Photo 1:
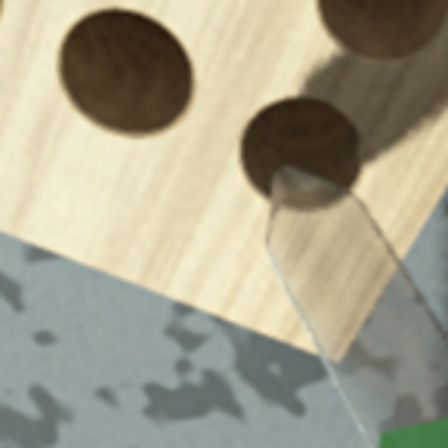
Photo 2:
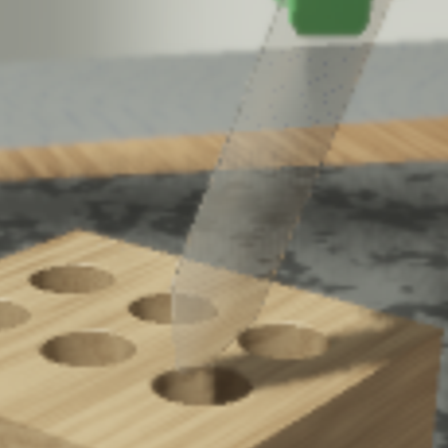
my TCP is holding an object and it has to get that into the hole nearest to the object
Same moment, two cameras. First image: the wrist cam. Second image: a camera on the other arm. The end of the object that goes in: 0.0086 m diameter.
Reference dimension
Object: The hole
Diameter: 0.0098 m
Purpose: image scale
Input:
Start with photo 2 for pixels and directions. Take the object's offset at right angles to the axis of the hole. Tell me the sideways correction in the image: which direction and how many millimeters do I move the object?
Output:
Right, 1.5 mm
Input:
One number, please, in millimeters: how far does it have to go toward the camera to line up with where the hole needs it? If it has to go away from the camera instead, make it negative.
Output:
-0.7 mm
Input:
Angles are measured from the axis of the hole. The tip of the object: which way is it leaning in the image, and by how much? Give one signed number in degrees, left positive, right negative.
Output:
18°
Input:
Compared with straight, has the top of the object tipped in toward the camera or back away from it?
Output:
It has tipped 5 degrees in toward the camera.
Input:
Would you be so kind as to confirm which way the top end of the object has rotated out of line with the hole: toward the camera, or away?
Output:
Toward
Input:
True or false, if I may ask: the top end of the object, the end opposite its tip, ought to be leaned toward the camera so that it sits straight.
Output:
False
